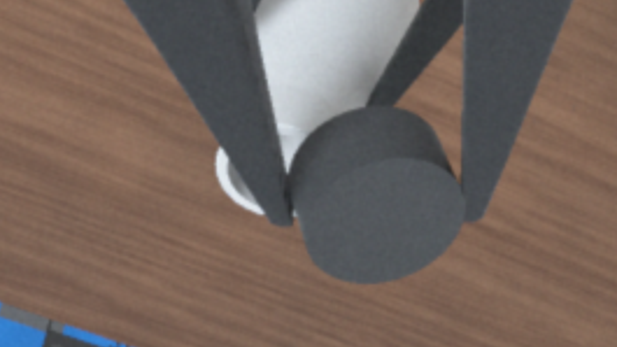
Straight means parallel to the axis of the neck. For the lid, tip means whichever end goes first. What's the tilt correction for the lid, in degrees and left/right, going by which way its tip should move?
18° right
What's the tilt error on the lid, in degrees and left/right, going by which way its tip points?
18° left
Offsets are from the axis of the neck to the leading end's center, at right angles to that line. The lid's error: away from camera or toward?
Toward the camera.
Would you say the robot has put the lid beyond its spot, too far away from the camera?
No
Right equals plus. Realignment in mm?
-12.5 mm
